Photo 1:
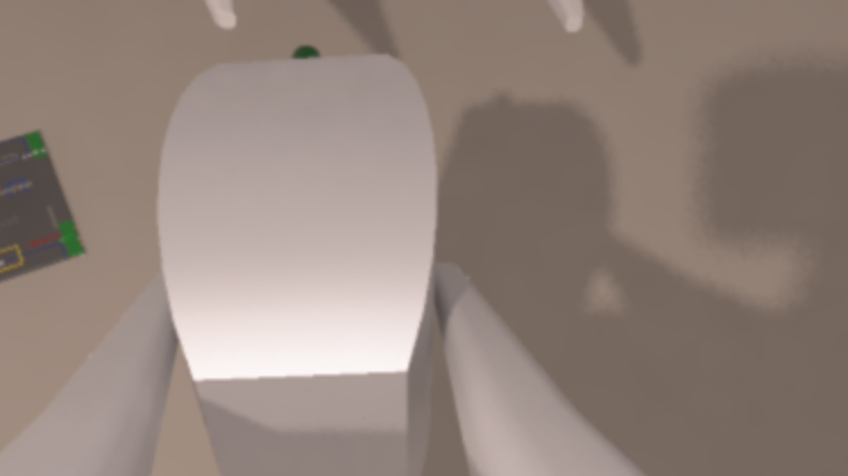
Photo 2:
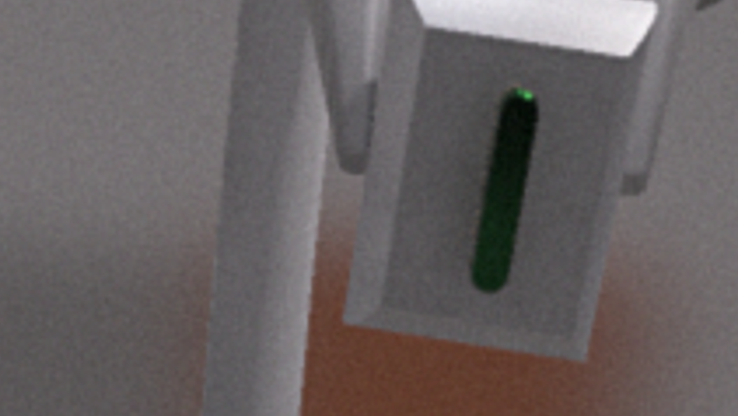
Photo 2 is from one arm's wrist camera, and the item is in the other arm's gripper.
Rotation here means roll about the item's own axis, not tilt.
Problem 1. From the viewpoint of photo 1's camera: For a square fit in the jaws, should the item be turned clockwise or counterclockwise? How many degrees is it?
clockwise, 4°
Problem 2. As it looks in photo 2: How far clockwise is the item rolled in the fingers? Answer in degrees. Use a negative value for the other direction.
4
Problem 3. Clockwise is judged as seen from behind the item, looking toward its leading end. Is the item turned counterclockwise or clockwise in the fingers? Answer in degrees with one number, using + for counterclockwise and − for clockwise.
4
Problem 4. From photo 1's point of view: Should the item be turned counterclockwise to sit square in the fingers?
no
